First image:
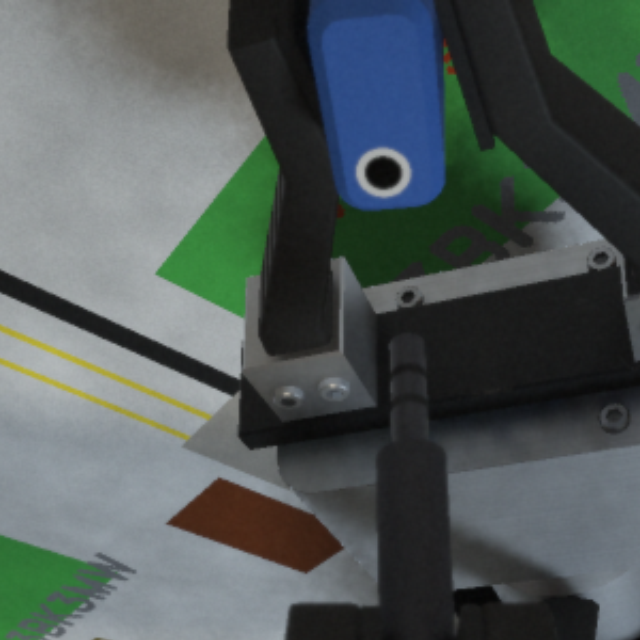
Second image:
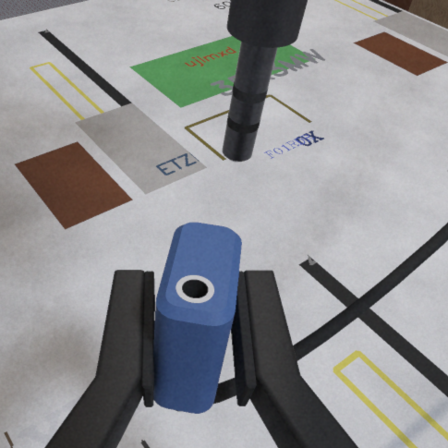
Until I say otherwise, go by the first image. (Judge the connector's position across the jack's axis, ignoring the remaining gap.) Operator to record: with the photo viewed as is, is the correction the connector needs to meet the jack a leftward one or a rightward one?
Leftward
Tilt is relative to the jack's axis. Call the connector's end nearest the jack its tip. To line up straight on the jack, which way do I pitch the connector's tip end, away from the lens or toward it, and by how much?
Away from the lens, 7°
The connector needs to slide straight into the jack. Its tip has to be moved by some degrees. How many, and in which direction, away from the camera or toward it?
7 degrees, away from the camera.
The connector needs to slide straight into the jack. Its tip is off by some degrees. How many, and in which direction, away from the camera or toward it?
7 degrees, toward the camera.
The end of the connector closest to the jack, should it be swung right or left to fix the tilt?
It should be swung right.
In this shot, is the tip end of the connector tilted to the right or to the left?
It's tilted to the left.
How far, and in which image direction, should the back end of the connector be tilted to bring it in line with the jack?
2° to the left
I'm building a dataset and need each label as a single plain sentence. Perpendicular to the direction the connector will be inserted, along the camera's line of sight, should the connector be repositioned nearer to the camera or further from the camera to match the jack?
It should be repositioned nearer to the camera.
